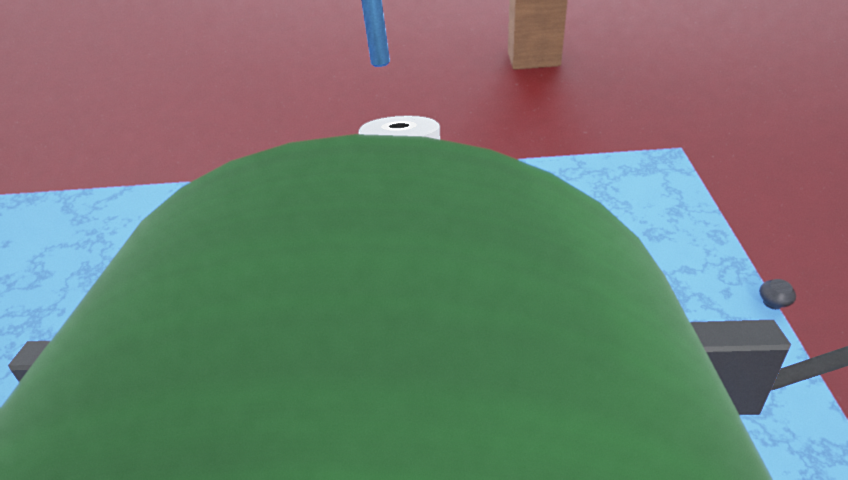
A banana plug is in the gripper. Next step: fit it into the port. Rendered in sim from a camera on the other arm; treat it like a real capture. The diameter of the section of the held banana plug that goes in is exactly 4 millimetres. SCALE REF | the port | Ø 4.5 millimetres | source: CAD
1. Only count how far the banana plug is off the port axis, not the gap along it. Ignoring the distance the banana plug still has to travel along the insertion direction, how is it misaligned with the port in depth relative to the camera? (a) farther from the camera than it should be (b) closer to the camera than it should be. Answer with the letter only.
a
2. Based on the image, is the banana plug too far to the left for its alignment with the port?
Yes
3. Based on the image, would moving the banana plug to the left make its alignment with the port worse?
Yes
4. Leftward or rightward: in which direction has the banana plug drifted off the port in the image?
Leftward
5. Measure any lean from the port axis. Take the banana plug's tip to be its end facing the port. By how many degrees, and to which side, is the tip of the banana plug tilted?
4° to the right
